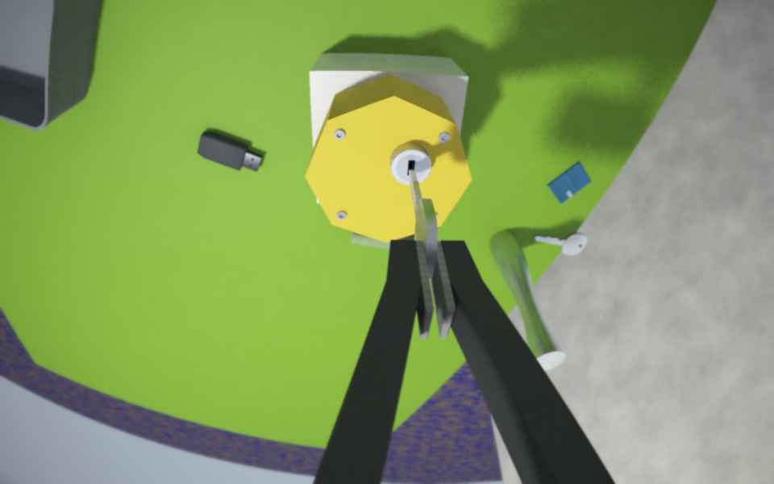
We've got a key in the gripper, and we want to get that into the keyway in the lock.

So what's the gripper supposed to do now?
It's lined up and straight, so push it straight in.
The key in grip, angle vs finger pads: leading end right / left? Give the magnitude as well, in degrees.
0.0°
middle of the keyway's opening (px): [411, 167]
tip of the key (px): [411, 171]
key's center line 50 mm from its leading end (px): [426, 250]
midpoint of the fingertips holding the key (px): [425, 255]
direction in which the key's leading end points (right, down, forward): [-0.03, -0.64, 0.77]
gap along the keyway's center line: 3.4 mm
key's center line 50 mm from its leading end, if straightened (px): [426, 251]
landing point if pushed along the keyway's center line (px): [411, 168]
